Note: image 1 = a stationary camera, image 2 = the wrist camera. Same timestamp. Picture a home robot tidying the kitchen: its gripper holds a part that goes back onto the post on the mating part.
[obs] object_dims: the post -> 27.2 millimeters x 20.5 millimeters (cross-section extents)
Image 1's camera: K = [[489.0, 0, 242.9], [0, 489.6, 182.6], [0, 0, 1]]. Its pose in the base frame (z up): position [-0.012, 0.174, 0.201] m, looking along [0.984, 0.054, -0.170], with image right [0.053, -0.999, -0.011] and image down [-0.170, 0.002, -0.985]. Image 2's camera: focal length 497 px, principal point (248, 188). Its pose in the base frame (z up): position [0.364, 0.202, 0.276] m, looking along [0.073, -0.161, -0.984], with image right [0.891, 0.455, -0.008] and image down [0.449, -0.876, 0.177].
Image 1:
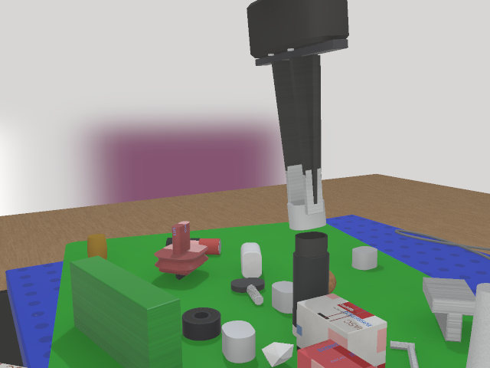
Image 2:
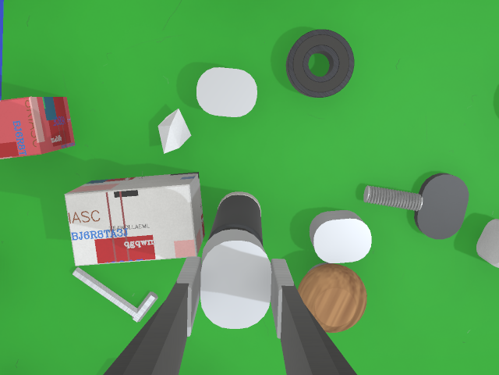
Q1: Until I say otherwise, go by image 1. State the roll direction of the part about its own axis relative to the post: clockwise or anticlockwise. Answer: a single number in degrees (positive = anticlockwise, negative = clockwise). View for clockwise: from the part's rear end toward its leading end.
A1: 0
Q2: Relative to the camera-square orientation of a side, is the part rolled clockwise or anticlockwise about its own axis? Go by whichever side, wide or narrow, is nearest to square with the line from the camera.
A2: Anticlockwise
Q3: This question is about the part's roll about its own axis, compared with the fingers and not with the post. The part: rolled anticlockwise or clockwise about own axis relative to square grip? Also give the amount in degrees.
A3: 0°
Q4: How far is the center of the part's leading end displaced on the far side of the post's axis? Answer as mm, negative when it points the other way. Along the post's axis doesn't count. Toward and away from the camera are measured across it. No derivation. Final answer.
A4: -1.6
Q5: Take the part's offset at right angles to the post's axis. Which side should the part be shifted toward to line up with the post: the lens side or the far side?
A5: the far side
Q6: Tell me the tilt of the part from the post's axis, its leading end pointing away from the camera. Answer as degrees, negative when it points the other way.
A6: -2
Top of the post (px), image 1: (311, 235)
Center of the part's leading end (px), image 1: (307, 226)
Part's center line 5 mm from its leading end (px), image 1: (307, 220)
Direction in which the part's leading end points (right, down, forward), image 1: [0.11, 0.99, 0.12]
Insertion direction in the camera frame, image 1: [0.01, 0.99, 0.17]
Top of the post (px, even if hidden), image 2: (233, 270)
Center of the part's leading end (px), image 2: (233, 269)
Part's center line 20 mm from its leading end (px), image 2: (236, 284)
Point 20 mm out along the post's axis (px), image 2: (231, 289)
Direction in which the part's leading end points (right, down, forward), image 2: [-0.08, -0.10, 0.99]
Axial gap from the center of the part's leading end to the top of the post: 8.3 mm
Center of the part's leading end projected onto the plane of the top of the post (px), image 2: (233, 262)
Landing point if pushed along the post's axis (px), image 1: (307, 235)
